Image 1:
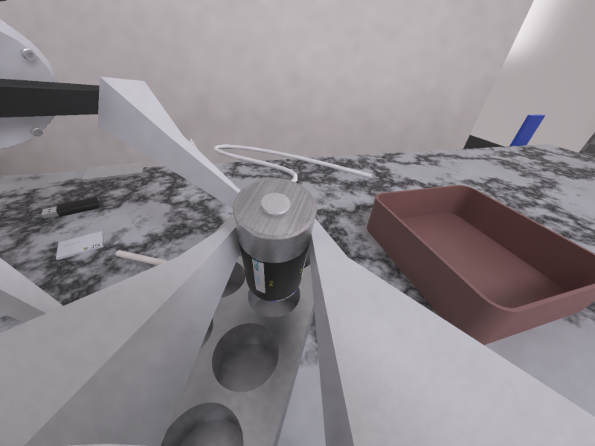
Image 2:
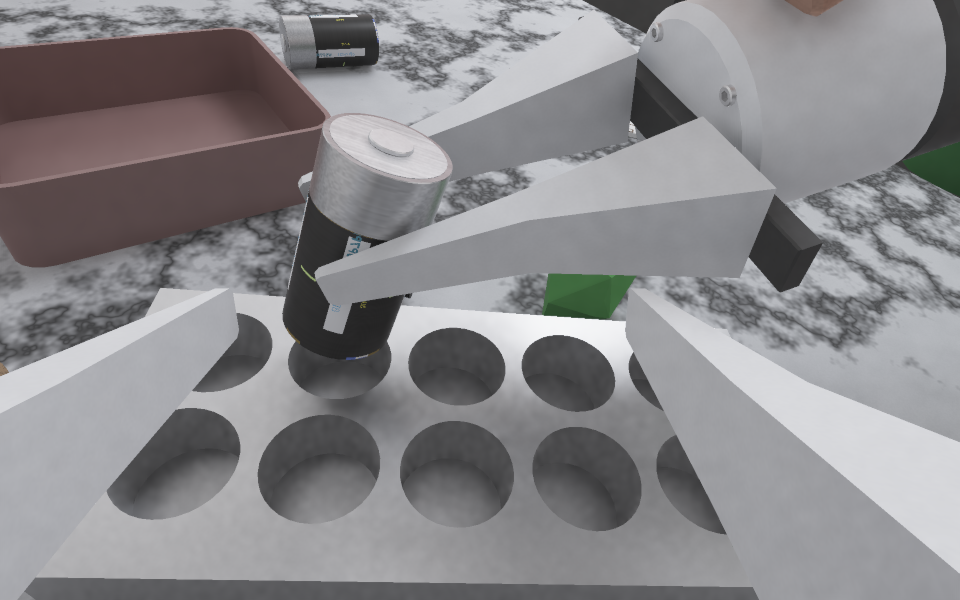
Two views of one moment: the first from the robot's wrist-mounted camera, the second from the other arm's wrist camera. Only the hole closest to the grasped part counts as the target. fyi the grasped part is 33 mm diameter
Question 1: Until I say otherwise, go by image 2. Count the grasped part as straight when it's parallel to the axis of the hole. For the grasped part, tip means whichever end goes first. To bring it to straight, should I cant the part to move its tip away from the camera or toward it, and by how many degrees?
Tip away from the camera, 4°

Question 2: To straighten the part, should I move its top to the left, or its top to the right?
Top to the left

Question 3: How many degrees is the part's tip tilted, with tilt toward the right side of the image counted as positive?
-15°

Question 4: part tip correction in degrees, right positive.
15
